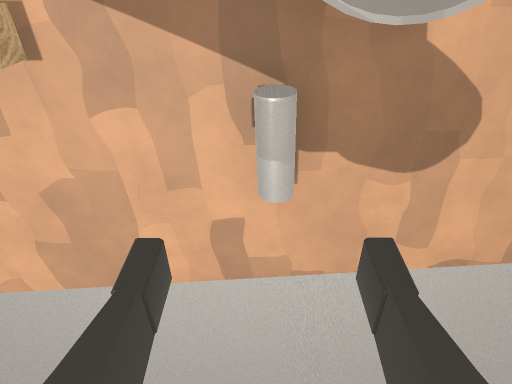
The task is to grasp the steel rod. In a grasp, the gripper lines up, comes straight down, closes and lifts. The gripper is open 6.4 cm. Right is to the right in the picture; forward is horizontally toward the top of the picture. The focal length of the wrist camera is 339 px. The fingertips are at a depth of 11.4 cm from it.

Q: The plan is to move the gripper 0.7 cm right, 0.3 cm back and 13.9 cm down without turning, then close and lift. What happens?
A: It's held firmly, and lifts cleanly.

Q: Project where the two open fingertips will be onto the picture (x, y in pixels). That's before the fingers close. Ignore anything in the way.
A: [225, 114] and [319, 113]

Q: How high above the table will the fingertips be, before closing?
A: 1.0 cm

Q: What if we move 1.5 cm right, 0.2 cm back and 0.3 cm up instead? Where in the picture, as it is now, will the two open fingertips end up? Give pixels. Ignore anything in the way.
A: [211, 270] and [405, 270]

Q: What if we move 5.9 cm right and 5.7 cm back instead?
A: [323, 356] and [474, 356]

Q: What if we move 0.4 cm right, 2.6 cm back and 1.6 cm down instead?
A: [195, 275] and [349, 275]

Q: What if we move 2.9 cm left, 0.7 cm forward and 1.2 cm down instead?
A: [91, 221] and [271, 220]

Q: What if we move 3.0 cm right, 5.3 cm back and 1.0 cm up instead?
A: [255, 373] and [417, 374]

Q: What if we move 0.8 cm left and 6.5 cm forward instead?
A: [94, 58] and [374, 54]

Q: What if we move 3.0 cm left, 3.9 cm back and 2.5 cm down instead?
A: [128, 279] and [267, 279]
